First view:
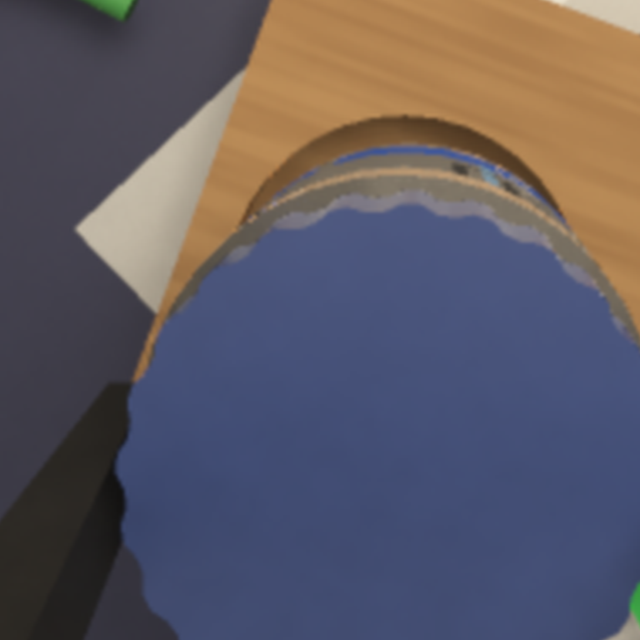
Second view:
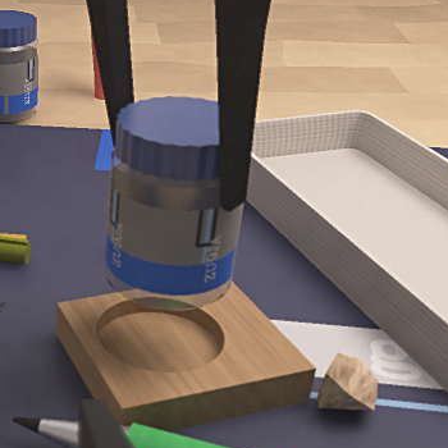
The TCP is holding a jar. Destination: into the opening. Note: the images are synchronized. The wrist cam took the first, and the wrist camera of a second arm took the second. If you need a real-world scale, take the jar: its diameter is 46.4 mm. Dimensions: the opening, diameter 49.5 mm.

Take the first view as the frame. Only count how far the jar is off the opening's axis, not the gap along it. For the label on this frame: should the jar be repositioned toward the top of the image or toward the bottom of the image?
Top
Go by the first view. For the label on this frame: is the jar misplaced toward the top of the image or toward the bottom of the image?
Bottom
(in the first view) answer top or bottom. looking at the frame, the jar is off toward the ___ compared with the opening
bottom
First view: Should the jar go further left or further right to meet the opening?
left
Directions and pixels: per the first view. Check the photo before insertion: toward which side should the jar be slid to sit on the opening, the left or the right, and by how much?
The left, 1.3 mm
